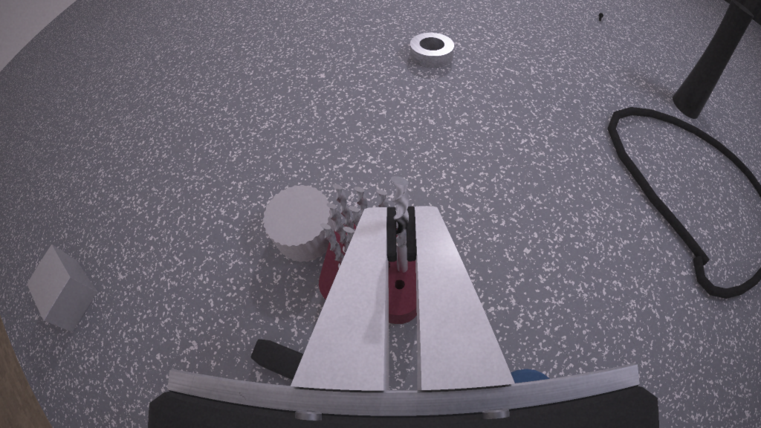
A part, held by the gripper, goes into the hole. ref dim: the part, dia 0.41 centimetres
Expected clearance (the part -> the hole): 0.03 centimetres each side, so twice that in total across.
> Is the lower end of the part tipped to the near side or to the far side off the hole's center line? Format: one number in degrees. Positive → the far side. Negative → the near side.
5

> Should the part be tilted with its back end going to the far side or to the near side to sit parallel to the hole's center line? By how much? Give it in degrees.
Far side, 5°

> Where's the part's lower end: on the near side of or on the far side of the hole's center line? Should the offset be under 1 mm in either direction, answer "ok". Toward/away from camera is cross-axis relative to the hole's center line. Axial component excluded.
Near side

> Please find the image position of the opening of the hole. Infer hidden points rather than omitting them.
(399, 284)

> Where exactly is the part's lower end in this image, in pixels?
(402, 267)

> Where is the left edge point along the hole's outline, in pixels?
(394, 284)

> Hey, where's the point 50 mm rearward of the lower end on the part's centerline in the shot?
(400, 212)

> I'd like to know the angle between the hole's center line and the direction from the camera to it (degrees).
18°

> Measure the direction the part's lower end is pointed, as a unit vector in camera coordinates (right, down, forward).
[0.07, 0.42, 0.90]

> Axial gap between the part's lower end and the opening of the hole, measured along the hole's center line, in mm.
25.6 mm

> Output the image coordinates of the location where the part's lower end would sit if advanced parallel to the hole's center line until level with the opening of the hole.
(403, 287)

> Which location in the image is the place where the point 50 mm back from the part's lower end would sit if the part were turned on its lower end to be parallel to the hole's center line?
(400, 198)

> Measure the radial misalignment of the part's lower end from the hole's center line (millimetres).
2.4 mm
